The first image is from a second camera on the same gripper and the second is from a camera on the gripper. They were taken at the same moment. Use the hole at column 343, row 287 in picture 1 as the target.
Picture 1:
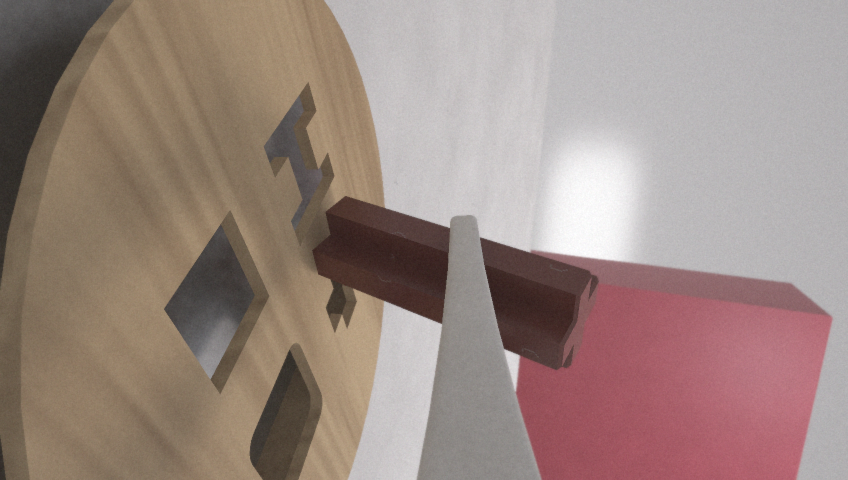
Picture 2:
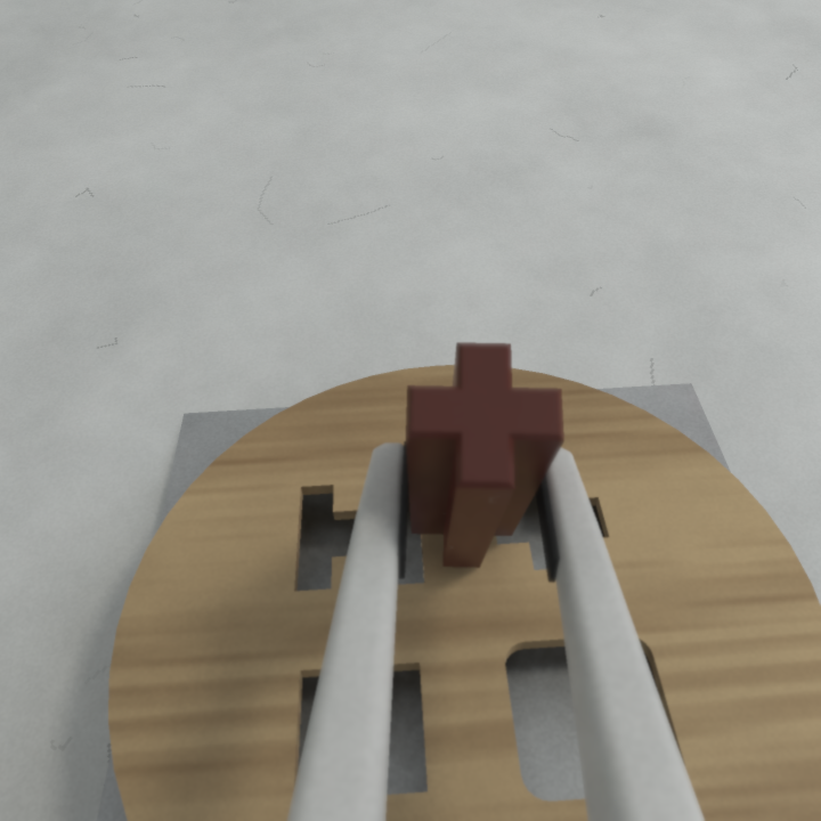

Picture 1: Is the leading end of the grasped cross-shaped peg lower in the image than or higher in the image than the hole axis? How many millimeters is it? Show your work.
Tip at [340, 237], hole at [343, 287]
Gap along the axis ≈ 3.6 mm
Pushed straight in, it lands at [326, 237]
Its miss has a component of 49.1 px up in the image
Scale that way ≈ 3.99 px/mm
Offset = 49.1 / 3.99 = 12.3 mm
Final answer: Higher, 12.3 mm
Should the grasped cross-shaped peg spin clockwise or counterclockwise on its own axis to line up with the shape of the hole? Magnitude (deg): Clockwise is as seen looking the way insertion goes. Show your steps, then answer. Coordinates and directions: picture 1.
Across its tip, its midline runs from [314, 260] to [363, 217]
Matched to the hole, that would run from [315, 262] to [363, 214]
So it's rolled about 5° clockwise
Final answer: Counterclockwise, 5°
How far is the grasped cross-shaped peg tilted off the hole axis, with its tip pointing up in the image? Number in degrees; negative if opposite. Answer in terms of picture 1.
+15
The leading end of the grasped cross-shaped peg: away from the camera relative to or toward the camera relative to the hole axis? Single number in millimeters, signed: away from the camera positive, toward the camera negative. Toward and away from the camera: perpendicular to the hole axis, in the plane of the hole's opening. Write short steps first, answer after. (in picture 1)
Picture 1: tip at [340, 237], hole at [343, 287]
Picture 2: tip at [461, 517], hole at [549, 520]
Let g be the gap along the axis, d the offset away from picture 1's camera, and s the offset downward in picture 1
s ≈ -12.3 mm
In picture 1 it looks -1.4 mm out along the axis: 0.94 g + 0.34 d + 0.02 s = -1.4
In picture 2 it looks -3.2 mm out along the axis: 0.58 g + 0.73 d - 0.37 s = -3.2
Solving: g = 3.7 mm, d = -13.5 mm
Final answer: -13.5
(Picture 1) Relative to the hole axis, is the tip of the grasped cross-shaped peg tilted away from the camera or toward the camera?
Away
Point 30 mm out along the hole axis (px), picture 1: [456, 293]
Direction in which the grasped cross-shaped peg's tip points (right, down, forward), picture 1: [-0.85, -0.28, 0.46]
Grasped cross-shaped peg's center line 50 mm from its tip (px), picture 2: [479, 434]
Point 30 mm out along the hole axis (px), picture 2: [567, 423]
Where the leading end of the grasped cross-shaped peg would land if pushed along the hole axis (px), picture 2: [461, 528]
